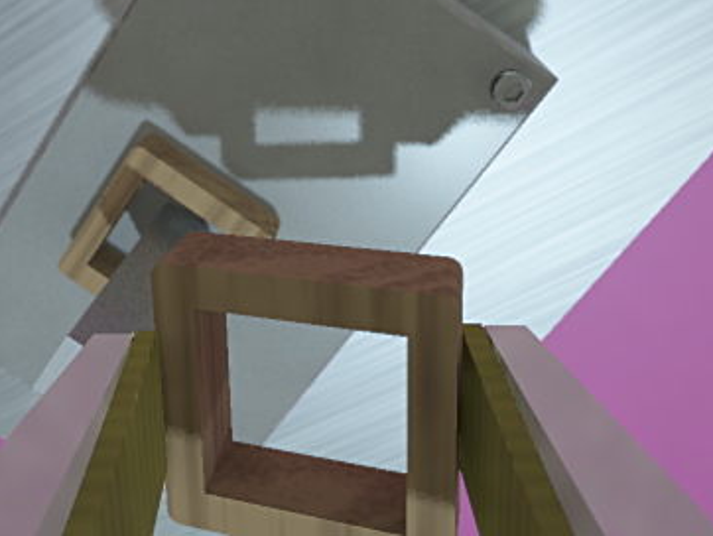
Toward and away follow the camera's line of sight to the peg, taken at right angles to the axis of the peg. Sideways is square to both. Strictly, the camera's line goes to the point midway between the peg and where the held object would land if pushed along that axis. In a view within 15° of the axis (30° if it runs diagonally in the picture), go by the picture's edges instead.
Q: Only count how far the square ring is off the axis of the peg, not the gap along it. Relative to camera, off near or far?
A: Near
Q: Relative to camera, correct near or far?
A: Far
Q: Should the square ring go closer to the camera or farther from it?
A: Farther
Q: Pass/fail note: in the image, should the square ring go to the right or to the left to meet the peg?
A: To the left
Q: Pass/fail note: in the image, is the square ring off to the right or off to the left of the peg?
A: Off to the right
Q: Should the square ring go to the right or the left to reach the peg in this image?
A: The left
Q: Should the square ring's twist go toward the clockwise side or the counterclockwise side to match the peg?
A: clockwise
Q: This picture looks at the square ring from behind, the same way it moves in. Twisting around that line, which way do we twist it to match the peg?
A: Clockwise.
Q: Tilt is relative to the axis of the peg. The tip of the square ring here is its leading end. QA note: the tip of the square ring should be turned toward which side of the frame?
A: Left
